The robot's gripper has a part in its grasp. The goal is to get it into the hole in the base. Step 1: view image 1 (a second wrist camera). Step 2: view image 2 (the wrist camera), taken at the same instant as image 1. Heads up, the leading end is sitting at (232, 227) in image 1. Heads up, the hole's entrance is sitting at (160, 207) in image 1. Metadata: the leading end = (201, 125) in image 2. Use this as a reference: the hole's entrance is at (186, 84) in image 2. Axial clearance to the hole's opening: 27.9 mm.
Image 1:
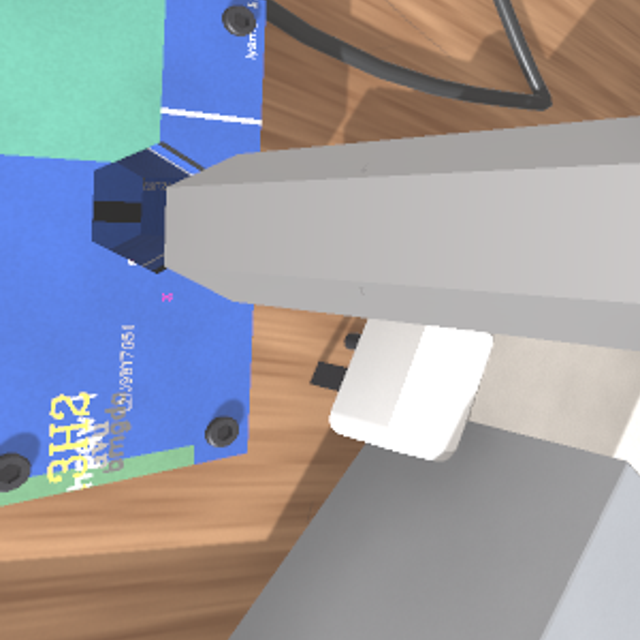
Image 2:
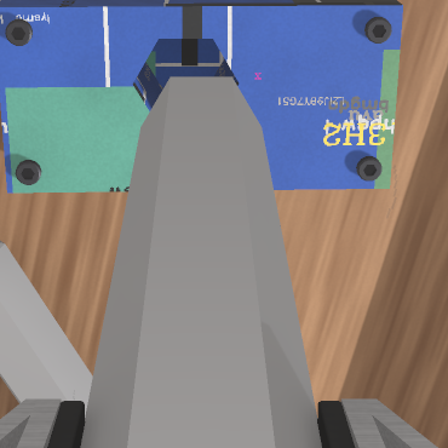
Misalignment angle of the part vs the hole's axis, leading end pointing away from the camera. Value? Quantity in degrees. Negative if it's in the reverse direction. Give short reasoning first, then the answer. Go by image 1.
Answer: Leading end at (232, 227)
50 mm back along its center line: (424, 230)
If it were straight, that would be at (430, 241)
The difference has a component of 7.4 px closer to the camera
At about 6.43 px/mm, that's 7.4 / 6.43 = 1.2 mm
Its rear end leans asin(1.2 / 50) = 1° that way, so its leading end points farther from the camera
=> +1
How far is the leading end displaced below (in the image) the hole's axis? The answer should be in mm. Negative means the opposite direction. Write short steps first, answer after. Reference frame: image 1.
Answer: Leading end at (232, 227), hole at (160, 207)
Gap along the axis ≈ 27.9 mm
Pushed straight in, it lands at (155, 222)
Its miss has a component of 14.8 px down in the image
Scale that way ≈ 5.47 px/mm
Offset = 14.8 / 5.47 = 2.7 mm
=> +2.7
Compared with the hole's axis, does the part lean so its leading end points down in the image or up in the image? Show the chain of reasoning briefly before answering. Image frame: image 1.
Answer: Leading end at (232, 227)
50 mm back along its center line: (424, 230)
If it were straight, that would be at (430, 241)
The difference has a component of 11.1 px up in the image
At about 7.84 px/mm, that's 11.1 / 7.84 = 1.4 mm
Its rear end leans asin(1.4 / 50) = 2° that way, so its leading end points down in the image
=> Down
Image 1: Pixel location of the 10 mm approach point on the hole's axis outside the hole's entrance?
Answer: (185, 208)
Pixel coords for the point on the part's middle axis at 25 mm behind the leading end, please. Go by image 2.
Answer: (201, 174)
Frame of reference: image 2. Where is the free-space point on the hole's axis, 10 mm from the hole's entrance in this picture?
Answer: (186, 96)
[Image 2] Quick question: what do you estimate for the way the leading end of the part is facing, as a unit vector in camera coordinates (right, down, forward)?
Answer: [0.00, -0.34, 0.94]
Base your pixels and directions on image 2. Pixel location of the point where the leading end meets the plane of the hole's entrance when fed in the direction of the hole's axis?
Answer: (197, 86)
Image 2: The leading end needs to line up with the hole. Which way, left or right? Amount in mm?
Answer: 2.6 mm left
